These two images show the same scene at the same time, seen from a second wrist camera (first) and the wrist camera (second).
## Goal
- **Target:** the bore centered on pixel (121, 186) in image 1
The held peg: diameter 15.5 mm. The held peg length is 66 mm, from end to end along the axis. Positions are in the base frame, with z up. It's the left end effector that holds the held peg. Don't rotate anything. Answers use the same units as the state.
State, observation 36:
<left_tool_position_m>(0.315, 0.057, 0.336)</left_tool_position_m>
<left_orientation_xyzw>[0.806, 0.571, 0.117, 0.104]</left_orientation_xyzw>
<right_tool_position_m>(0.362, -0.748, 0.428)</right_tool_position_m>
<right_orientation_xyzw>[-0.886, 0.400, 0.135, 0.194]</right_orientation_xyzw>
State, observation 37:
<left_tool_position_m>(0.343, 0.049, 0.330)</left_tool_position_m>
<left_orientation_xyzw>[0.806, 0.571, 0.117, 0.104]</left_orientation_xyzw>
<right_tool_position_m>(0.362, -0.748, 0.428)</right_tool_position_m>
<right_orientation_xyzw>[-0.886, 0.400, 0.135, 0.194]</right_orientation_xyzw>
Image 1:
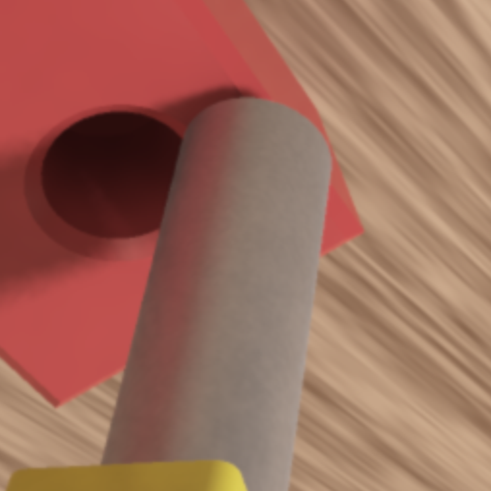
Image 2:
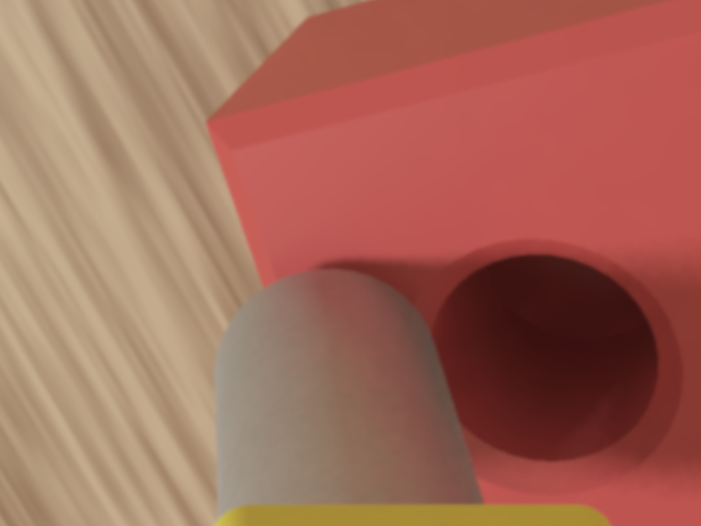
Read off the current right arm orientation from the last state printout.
[-0.886, 0.400, 0.135, 0.194]

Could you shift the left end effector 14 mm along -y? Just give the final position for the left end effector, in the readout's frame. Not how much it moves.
(0.343, 0.035, 0.330)
